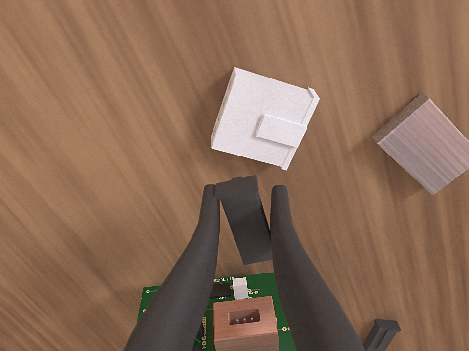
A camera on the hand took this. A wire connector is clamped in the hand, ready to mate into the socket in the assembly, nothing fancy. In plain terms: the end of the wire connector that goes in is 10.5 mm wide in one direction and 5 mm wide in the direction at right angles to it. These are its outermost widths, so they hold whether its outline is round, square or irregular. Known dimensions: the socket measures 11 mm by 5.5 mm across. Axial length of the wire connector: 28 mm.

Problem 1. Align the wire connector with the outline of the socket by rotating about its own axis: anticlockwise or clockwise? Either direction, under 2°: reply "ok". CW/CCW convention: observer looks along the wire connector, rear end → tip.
Anticlockwise

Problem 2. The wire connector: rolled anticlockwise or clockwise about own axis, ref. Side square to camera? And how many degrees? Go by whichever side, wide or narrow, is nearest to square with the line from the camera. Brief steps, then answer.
Across its tip, its midline runs from [243, 260] to [276, 254]
Square to the camera, that would run from [244, 262] to [275, 252]
So it's rolled about 11° clockwise
Answer: Clockwise, 11°

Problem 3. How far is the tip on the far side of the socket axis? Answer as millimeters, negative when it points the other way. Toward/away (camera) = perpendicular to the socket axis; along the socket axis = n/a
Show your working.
Tip at [259, 257], socket at [244, 316]
Gap along the axis ≈ 25.3 mm
Pushed straight in, it lands at [265, 309]
Its miss has a component of 4.3 px further from the camera
Scale that way ≈ 2.4 px/mm
Offset = 4.3 / 2.4 = 1.8 mm
Answer: +1.8

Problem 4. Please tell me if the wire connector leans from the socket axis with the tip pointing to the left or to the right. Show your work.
Tip at [259, 257]
20 mm back along its center line: [243, 207]
If it were straight, that would be at [254, 206]
The difference has a component of 11.3 px to the left
At about 3.46 px/mm, that's 11.3 / 3.46 = 3.3 mm
Its rear end leans asin(3.3 / 20) = 9° that way, so its tip points to the right
Answer: Right

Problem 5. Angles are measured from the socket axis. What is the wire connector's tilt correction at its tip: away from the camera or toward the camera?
The tip needs 2° away from the camera.

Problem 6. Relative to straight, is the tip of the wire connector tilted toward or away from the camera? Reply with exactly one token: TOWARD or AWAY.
TOWARD

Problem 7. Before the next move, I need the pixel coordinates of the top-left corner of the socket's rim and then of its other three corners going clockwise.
[228, 312], [259, 308], [260, 321], [228, 325]

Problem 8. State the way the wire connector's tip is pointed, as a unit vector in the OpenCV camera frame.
[0.27, 0.83, 0.50]

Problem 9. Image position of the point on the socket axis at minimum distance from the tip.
[236, 264]

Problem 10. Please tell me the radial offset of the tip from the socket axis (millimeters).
7.7 mm
